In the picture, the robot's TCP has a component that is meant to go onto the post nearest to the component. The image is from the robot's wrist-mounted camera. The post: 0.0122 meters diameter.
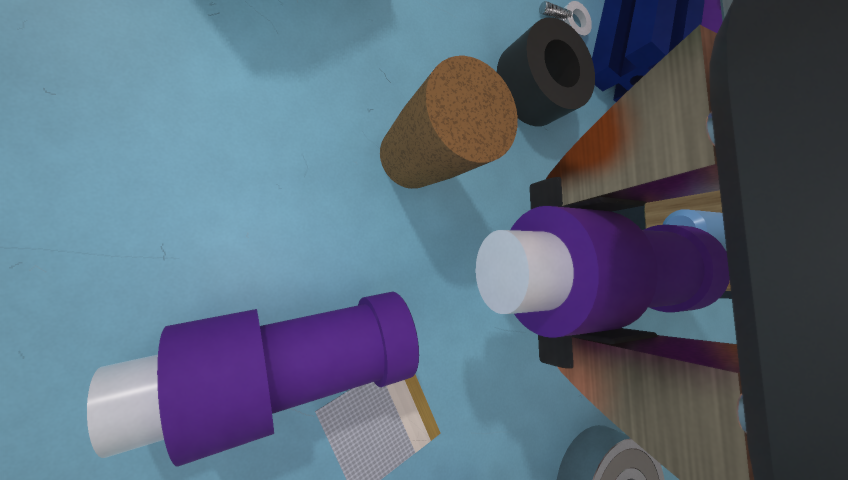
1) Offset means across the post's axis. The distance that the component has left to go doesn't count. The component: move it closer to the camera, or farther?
Farther
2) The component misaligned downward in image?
Yes
